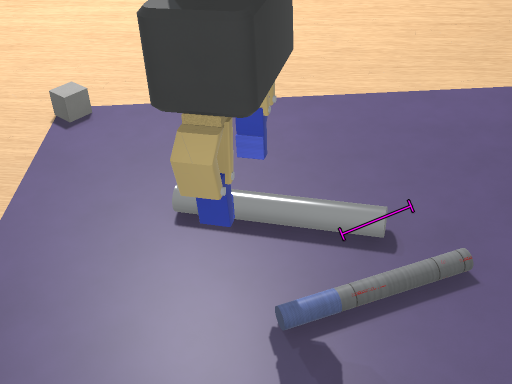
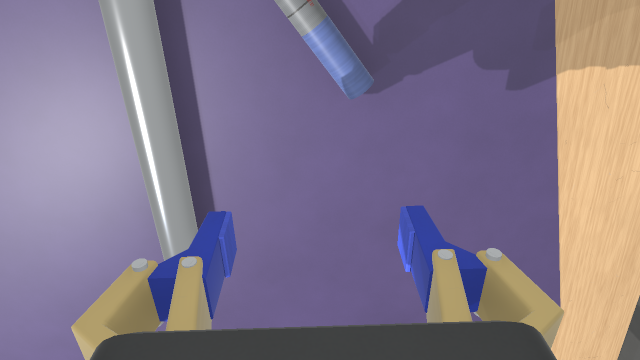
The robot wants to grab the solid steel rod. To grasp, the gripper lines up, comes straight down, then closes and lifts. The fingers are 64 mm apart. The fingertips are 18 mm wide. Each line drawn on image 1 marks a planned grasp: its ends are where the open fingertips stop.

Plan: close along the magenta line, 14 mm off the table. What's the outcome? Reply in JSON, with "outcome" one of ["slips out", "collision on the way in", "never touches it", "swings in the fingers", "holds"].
{"outcome": "slips out"}
